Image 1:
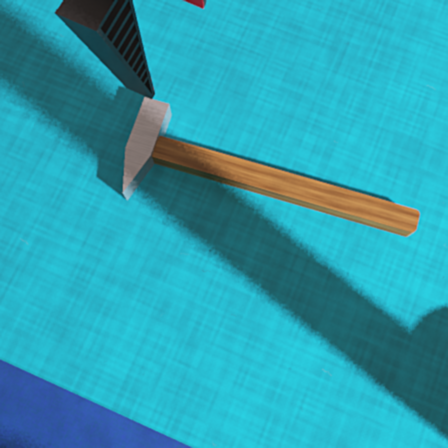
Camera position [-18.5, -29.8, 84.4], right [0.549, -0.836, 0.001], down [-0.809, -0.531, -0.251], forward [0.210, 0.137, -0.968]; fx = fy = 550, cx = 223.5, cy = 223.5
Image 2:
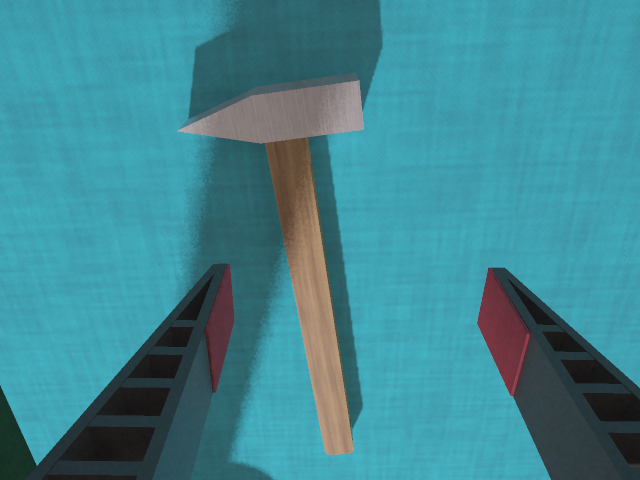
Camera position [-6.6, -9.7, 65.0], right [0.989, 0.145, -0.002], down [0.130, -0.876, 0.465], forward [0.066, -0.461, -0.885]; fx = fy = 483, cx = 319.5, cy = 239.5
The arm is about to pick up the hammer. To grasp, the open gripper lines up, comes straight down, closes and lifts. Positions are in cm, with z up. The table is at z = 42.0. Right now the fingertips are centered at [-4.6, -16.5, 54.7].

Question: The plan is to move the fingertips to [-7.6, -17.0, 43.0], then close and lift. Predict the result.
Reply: It's held firmly, and lifts cleanly.

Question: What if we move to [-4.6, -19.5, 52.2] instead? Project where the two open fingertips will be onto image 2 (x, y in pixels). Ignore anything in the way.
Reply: [239, 324] and [433, 327]

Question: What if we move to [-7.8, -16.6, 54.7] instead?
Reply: [107, 279] and [361, 282]

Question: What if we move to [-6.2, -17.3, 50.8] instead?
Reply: [204, 239] and [396, 242]
